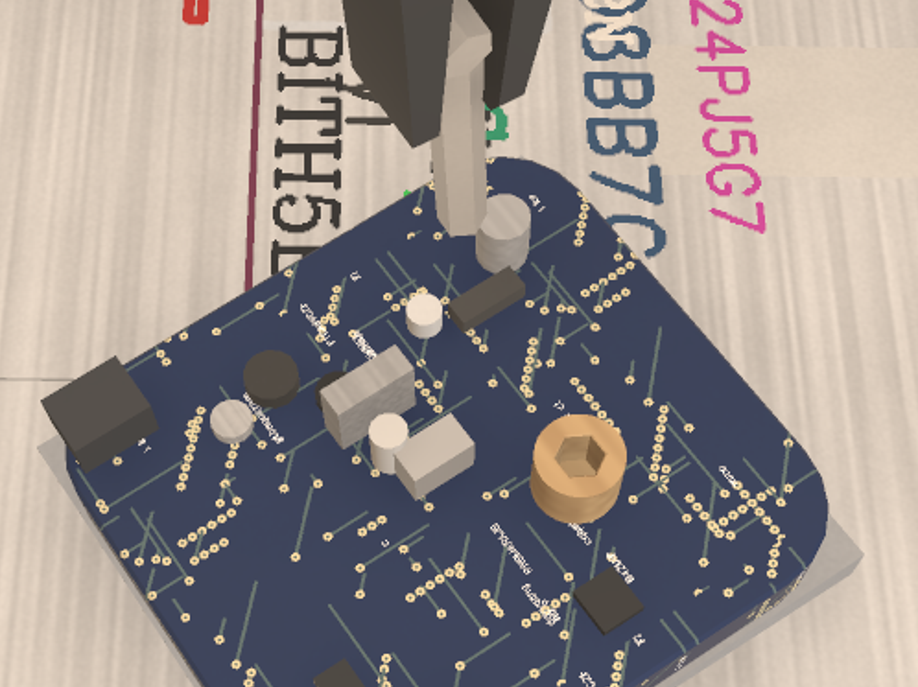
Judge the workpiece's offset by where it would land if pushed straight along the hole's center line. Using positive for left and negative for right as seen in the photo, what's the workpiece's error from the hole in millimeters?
+15 mm

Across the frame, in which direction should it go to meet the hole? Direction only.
right

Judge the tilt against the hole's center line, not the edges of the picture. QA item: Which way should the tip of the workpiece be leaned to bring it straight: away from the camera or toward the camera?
The tip should be leaned 8° toward the camera.

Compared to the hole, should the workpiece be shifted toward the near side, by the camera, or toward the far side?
Toward the near side, 17 mm.
